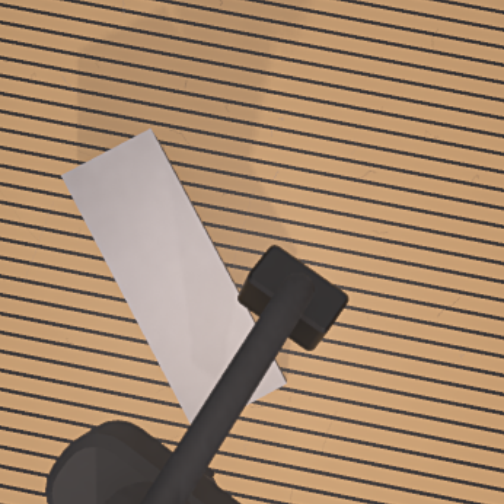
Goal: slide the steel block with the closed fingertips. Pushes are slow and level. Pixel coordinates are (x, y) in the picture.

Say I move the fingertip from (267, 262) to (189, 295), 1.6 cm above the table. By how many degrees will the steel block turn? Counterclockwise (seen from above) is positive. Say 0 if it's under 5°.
-6
